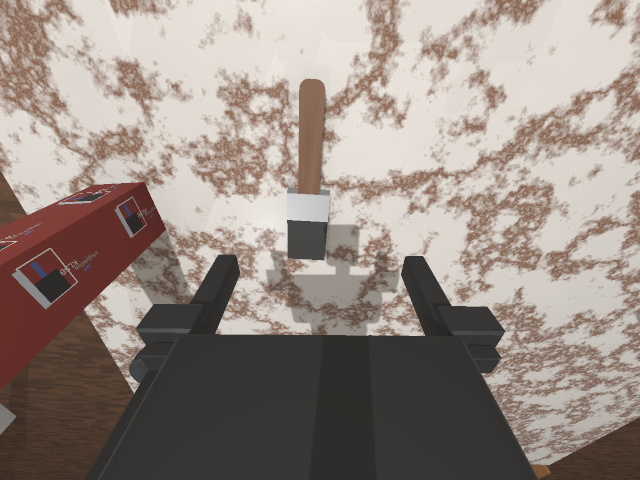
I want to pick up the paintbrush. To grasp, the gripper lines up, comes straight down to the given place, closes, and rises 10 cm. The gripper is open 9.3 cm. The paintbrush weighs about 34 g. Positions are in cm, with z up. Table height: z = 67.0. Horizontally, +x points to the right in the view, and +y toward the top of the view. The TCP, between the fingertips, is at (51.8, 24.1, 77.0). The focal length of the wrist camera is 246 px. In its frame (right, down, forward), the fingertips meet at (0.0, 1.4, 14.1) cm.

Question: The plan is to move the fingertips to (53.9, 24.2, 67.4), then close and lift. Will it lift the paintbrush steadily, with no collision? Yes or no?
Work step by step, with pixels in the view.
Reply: Open fingertips: (292, 194) and (396, 195)
Their height above the table: 0.4 cm
Way in: a finger hits the paintbrush at (286, 204).
Answer: No
